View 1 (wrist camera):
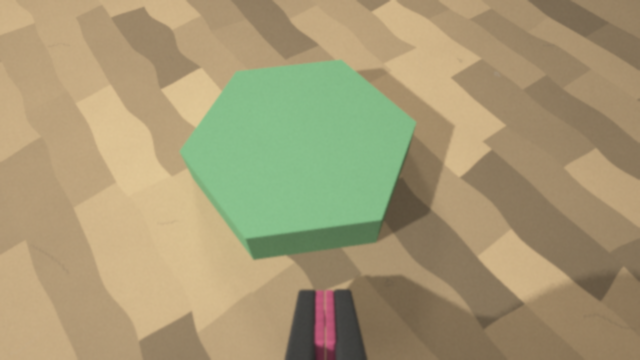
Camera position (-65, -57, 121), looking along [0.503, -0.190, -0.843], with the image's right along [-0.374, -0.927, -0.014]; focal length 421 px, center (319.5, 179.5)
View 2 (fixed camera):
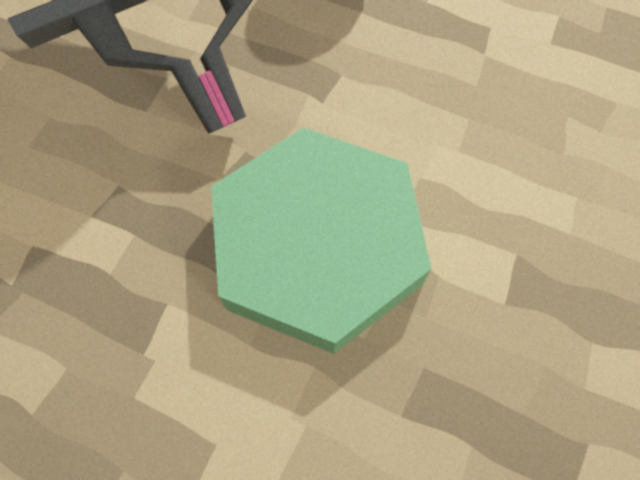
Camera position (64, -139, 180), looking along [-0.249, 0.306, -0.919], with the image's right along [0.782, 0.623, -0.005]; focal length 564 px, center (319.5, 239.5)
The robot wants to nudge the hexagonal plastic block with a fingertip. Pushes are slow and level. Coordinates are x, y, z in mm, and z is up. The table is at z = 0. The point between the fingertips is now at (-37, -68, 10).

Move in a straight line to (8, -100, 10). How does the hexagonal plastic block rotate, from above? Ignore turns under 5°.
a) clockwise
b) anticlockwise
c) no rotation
b

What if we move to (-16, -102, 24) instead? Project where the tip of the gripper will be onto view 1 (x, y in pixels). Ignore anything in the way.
(410, 177)
